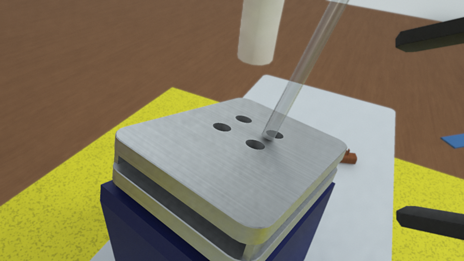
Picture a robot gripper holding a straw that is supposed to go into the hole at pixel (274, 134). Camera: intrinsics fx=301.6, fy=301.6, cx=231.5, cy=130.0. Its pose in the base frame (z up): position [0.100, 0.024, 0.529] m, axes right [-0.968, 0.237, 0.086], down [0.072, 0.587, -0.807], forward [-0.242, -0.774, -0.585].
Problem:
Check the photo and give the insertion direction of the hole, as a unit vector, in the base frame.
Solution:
[0.18, 0.14, -0.97]
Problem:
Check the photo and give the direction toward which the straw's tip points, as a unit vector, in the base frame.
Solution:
[0.37, 0.13, -0.92]
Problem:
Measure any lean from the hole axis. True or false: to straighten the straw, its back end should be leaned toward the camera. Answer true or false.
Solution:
true
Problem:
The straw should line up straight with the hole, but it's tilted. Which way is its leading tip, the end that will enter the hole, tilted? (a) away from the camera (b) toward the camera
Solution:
b
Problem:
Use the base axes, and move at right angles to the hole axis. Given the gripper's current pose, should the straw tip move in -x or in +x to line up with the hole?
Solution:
-x
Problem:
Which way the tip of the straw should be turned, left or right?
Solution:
It should be turned to the right.
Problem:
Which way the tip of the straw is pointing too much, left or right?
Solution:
It points too much to the left.
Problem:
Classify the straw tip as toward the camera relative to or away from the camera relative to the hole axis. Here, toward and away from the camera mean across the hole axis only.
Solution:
toward
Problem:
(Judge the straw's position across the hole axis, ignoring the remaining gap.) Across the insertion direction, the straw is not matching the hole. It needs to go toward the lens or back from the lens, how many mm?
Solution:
Back from the lens, 8 mm.
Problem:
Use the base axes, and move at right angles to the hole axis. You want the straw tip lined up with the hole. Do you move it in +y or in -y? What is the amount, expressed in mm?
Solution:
-y, 5 mm
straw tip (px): (267, 136)
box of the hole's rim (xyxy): [266, 130, 283, 138]
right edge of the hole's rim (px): (283, 137)
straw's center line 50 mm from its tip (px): (312, 52)
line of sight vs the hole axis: 67°
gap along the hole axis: 1 mm
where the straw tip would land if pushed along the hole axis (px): (267, 138)
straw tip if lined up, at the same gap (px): (275, 133)
